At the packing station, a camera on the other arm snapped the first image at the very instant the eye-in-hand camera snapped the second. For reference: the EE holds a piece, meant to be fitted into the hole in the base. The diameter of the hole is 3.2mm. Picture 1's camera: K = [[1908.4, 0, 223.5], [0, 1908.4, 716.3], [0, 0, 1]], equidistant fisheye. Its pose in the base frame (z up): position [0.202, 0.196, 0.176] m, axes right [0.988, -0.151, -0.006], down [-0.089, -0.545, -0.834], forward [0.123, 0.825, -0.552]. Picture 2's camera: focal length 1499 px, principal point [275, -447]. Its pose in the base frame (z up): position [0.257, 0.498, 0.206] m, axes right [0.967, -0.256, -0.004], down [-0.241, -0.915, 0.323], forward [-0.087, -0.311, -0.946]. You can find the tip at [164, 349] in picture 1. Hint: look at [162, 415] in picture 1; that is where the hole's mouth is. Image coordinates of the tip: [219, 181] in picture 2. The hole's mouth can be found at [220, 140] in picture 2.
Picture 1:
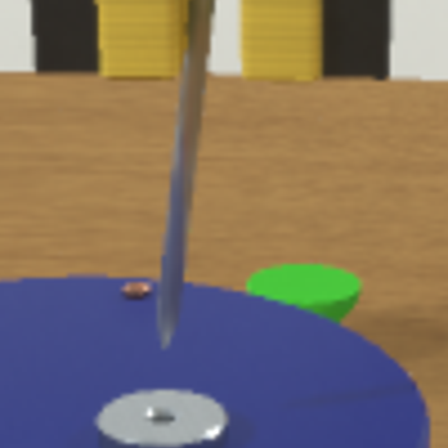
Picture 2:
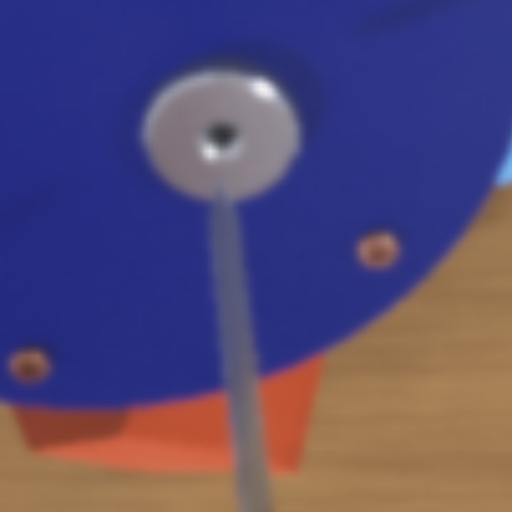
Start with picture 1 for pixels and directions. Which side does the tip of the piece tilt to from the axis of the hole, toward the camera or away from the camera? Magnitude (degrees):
Away, 11°
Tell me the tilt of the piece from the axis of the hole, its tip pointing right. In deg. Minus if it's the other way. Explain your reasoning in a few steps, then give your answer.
Tip at [164, 349]
30 mm back along its center line: [189, 121]
If it were straight, that would be at [159, 101]
The difference has a component of 28.8 px right
At about 9.17 px/mm, that's 28.8 / 9.17 = 3.1 mm
Its tail end leans asin(3.1 / 30) = 6° that way, so its tip points left
=> -6
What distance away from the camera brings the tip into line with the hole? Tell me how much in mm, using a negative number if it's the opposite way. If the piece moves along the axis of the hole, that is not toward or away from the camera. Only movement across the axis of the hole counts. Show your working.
Picture 1: tip at [164, 349], hole at [162, 415]
Picture 2: tip at [219, 181], hole at [220, 140]
Let g be the gap along the axis, d the offset away from picture 1's camera, and s the offset to the right in picture 1
s ≈ 0.4 mm
In picture 1 it looks 7.8 mm out along the axis: 0.91 g + 0.41 d = 7.8
In picture 2 it looks 3.6 mm out along the axis: 0.64 g - 0.75 d - 0.15 s = 3.6
Solving: g = 7.8 mm, d = 1.8 mm
=> -1.8
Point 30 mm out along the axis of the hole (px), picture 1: [157, 172]
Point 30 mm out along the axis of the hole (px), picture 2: [206, 397]
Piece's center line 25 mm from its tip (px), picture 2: [248, 445]
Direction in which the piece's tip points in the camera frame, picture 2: [-0.13, -0.48, 0.87]
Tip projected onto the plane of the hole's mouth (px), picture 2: [222, 125]
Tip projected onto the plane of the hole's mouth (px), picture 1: [165, 409]
